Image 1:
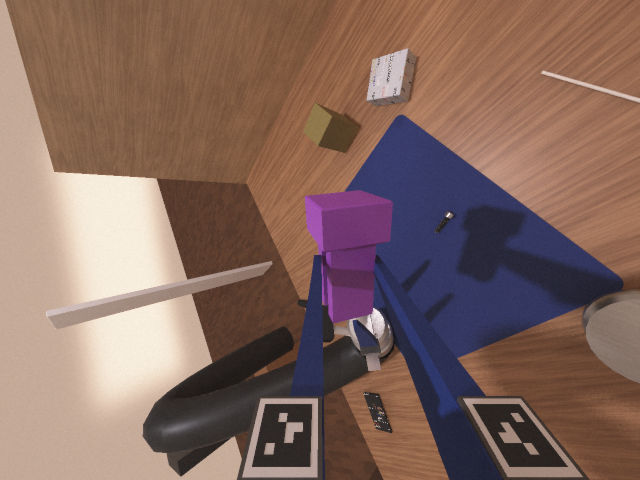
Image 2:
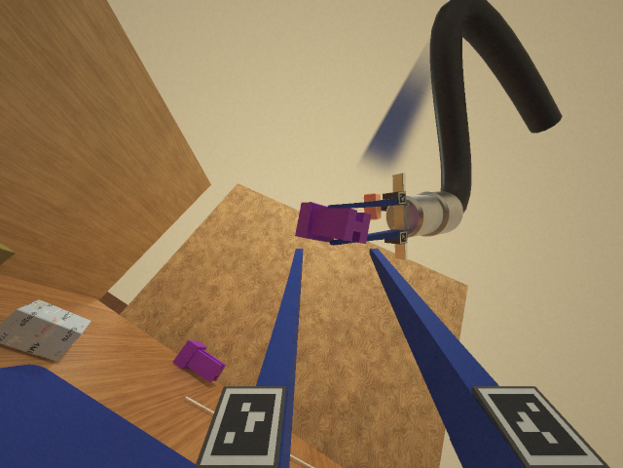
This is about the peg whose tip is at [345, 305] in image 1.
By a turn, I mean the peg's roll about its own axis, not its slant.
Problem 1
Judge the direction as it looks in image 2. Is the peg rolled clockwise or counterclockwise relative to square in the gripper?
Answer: Clockwise
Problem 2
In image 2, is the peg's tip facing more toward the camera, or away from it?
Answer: Toward
